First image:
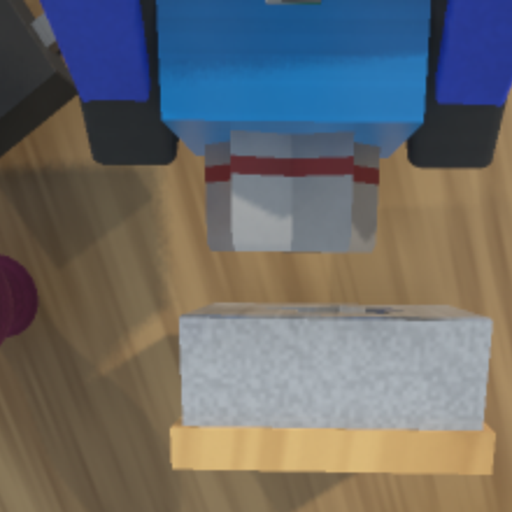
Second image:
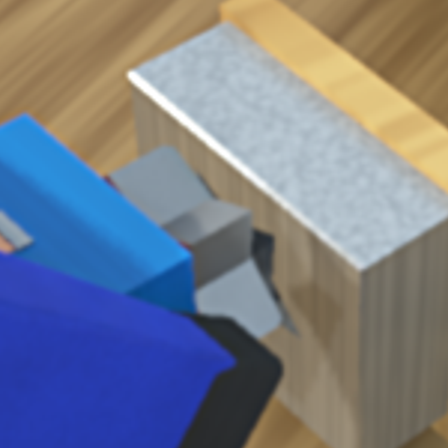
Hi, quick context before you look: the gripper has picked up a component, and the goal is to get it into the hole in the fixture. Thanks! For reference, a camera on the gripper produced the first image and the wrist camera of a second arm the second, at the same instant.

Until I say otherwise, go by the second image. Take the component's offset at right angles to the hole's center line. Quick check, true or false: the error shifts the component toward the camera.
True

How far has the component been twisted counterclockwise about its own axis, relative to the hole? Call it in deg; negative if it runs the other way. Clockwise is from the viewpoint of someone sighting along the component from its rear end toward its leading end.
2

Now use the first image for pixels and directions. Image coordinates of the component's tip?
(291, 251)

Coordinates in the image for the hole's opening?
(341, 309)

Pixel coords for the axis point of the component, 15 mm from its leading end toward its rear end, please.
(292, 112)

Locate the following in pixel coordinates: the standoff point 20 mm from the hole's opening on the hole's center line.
(345, 151)

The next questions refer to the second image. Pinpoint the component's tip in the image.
(217, 241)

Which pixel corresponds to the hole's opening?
(238, 261)

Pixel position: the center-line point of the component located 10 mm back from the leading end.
(137, 287)

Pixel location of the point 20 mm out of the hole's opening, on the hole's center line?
(89, 350)

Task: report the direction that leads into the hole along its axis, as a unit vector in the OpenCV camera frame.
[0.74, -0.49, 0.47]

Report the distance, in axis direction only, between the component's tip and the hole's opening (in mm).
7.4 mm

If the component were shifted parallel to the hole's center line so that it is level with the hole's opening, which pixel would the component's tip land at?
(273, 208)

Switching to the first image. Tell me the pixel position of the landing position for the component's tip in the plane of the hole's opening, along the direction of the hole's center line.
(290, 314)
